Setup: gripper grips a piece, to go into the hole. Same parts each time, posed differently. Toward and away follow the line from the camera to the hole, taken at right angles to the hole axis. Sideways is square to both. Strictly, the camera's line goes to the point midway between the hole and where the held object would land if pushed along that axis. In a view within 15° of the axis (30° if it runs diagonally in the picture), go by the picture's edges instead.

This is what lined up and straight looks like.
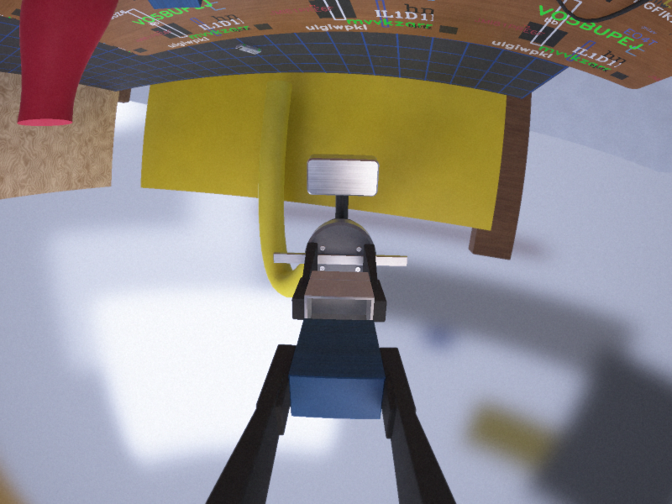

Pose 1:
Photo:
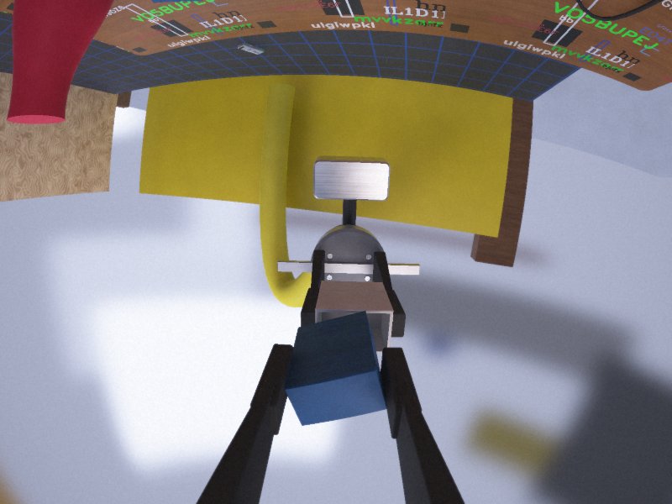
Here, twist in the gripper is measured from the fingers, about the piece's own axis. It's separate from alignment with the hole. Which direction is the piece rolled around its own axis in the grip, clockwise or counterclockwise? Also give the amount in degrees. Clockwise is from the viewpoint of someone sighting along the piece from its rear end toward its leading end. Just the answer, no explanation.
counterclockwise, 17.0°
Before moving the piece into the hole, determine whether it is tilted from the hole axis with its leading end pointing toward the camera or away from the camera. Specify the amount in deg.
toward, 2.9°
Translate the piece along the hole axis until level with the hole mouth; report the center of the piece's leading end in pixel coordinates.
(337, 332)

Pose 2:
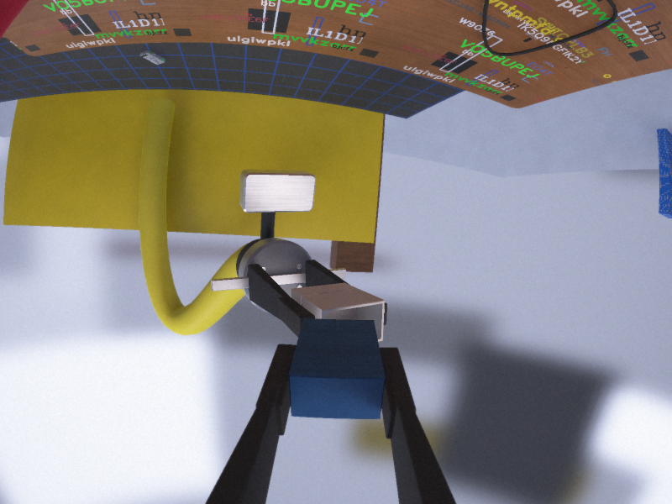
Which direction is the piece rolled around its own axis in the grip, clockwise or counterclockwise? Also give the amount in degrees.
0.0°
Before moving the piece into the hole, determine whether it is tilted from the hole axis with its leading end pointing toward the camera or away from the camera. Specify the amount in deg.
away, 18.5°
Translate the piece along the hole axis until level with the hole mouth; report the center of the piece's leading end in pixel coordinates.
(329, 330)

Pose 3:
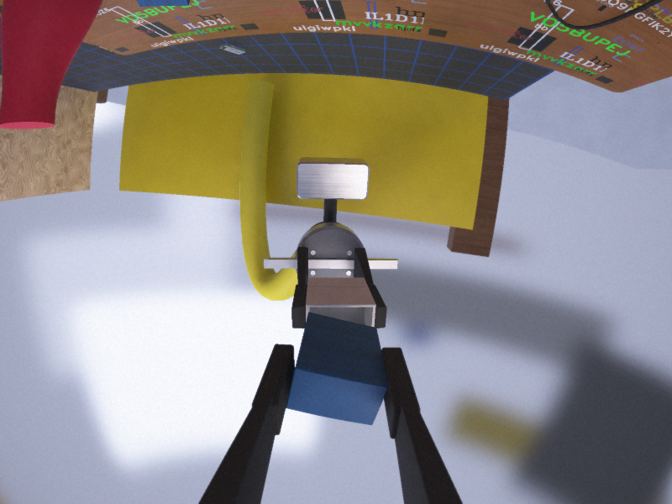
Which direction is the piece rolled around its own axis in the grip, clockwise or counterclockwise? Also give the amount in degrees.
clockwise, 12.7°
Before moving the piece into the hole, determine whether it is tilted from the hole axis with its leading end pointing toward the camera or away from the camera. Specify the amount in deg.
away, 0.7°
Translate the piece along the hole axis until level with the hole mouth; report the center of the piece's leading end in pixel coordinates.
(335, 318)

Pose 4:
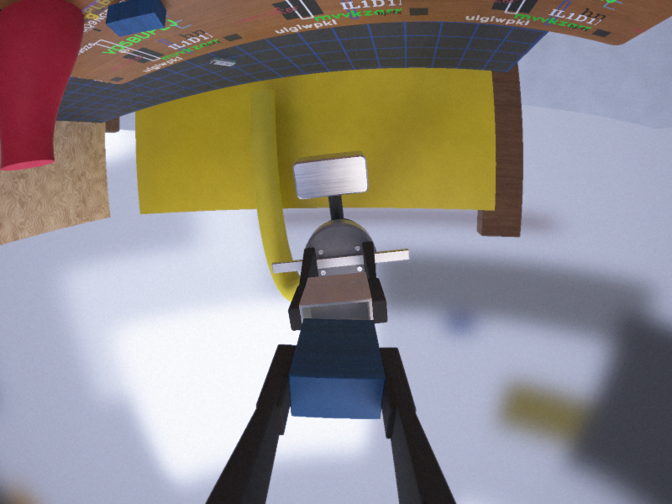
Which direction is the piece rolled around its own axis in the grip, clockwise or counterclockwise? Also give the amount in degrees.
0.0°
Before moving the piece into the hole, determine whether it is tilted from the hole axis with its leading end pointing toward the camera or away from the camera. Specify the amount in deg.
away, 0.1°
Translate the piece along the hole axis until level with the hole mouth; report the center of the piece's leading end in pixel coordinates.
(338, 323)

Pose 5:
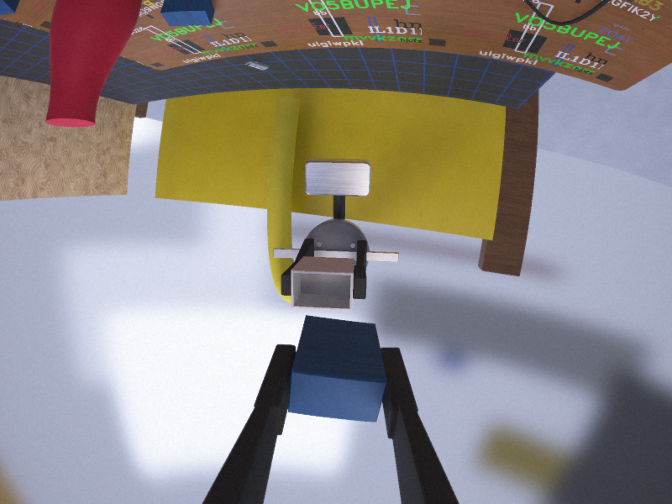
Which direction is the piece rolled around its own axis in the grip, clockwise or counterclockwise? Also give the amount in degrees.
clockwise, 6.2°
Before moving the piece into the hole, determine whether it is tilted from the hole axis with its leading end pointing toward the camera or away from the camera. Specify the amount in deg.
toward, 3.0°
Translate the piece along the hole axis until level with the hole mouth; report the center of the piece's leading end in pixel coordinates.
(342, 307)

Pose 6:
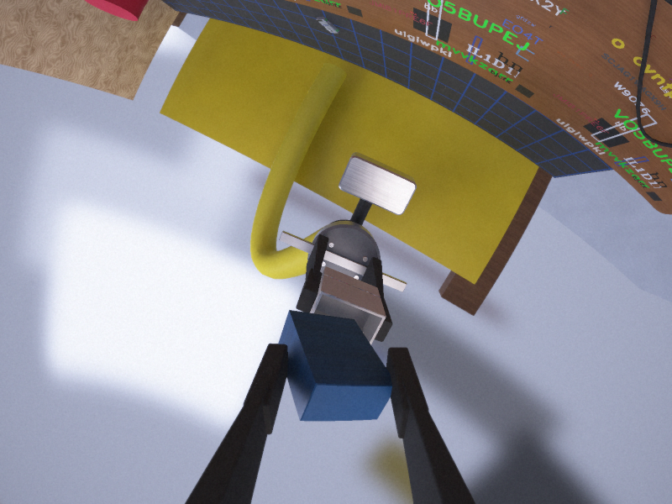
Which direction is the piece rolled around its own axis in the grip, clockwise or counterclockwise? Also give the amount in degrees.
clockwise, 19.0°
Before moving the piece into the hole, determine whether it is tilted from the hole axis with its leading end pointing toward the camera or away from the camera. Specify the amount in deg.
toward, 8.2°
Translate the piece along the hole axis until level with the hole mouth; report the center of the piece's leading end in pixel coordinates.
(319, 314)

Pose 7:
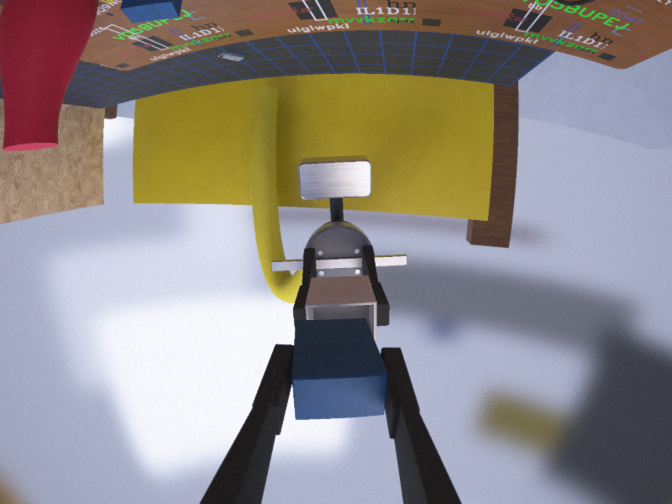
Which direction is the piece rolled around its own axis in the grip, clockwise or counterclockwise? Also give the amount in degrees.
counterclockwise, 1.3°
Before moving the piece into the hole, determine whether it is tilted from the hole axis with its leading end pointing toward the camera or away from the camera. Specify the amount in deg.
toward, 0.1°
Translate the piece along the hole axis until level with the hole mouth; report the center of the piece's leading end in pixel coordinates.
(331, 320)
